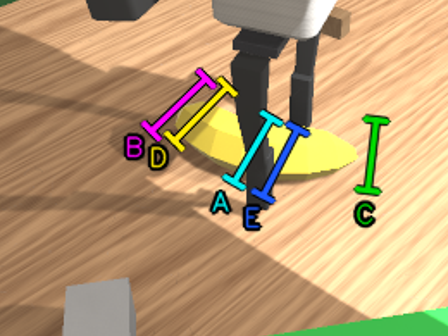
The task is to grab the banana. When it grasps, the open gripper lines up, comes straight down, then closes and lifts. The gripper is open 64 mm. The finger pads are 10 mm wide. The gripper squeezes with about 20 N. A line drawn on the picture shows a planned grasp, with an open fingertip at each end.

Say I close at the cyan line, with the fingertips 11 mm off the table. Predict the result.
It's held firmly, and lifts cleanly.
